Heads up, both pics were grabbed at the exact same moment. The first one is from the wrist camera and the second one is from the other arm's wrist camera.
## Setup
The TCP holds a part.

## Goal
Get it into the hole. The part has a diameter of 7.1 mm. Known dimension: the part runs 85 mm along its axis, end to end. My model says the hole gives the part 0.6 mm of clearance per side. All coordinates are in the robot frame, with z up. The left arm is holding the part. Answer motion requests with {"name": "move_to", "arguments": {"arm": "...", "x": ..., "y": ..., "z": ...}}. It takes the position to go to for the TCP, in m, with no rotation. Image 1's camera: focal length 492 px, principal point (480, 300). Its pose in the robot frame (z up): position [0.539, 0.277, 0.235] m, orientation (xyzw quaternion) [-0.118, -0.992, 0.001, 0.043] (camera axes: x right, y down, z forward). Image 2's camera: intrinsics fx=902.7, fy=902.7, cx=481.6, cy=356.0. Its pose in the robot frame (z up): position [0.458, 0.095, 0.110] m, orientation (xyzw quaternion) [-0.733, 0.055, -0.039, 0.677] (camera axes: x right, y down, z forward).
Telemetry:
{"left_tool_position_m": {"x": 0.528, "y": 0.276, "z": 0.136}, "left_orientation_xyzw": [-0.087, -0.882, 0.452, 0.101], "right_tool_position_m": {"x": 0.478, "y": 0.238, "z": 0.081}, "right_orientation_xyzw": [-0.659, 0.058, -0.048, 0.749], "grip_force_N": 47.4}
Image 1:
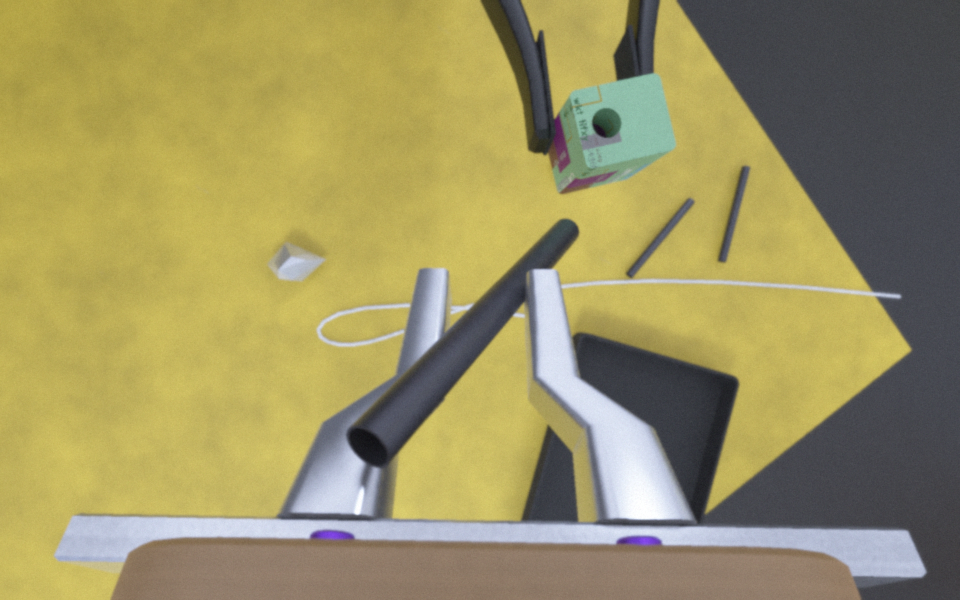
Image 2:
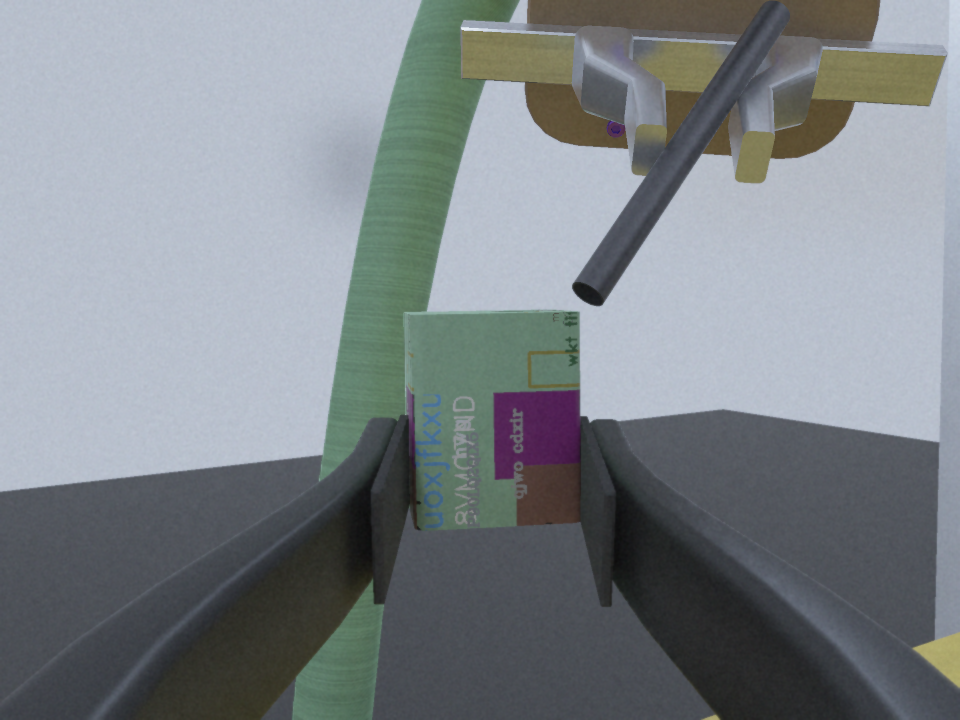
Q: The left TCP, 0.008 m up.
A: {"name": "move_to", "arguments": {"arm": "left", "x": 0.528, "y": 0.276, "z": 0.144}}
